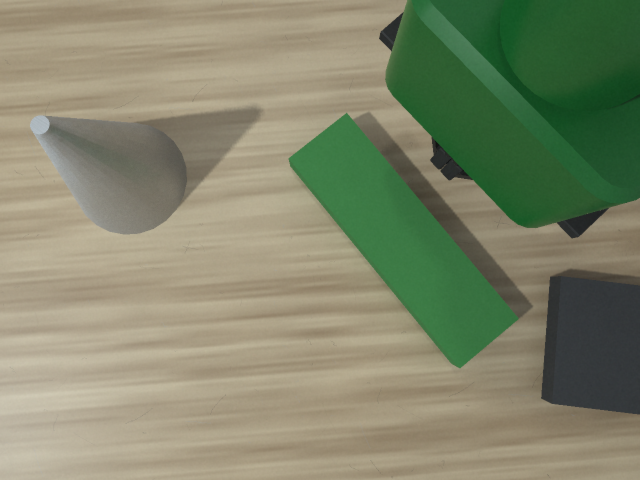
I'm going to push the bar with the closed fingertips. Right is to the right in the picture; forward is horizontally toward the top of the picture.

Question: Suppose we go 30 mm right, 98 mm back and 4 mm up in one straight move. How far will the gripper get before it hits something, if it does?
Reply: About 52 mm
